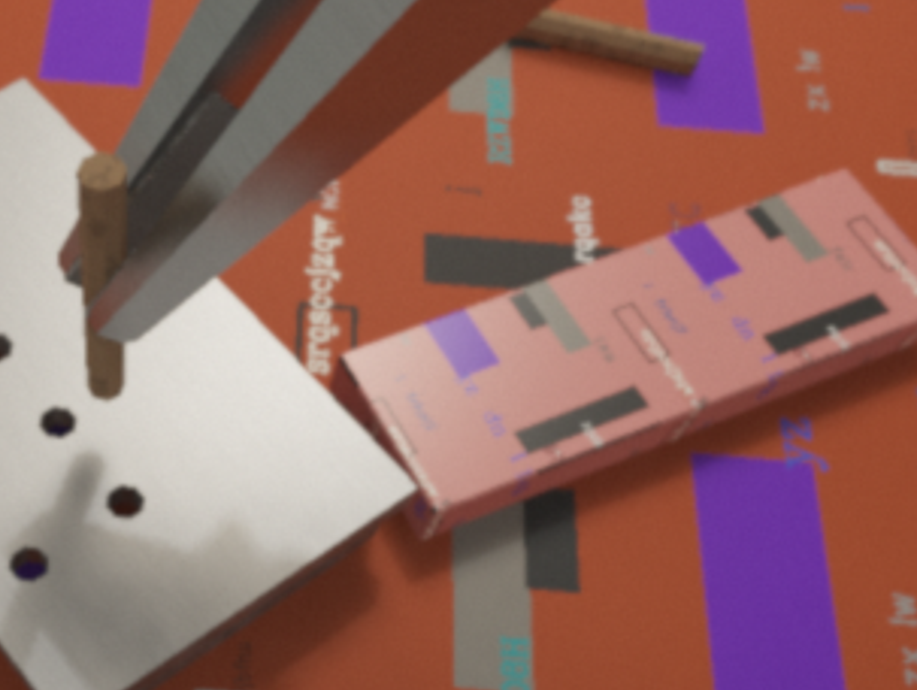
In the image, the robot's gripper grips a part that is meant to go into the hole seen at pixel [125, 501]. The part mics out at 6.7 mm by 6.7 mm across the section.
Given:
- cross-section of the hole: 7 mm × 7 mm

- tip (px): [105, 385]
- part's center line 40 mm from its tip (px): [102, 215]
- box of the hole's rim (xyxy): [106, 485, 144, 518]
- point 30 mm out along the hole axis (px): [126, 404]
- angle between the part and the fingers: 45.0°
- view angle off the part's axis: 37.3°
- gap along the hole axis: 11.4 mm
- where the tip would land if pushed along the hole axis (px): [106, 422]
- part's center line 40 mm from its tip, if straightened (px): [102, 215]
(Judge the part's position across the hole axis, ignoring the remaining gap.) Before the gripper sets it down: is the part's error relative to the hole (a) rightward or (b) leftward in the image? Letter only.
b
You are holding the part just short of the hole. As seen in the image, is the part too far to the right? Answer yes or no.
No
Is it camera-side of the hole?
No.
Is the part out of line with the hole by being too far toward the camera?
No
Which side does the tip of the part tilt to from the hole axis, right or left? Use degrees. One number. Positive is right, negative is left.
0.0
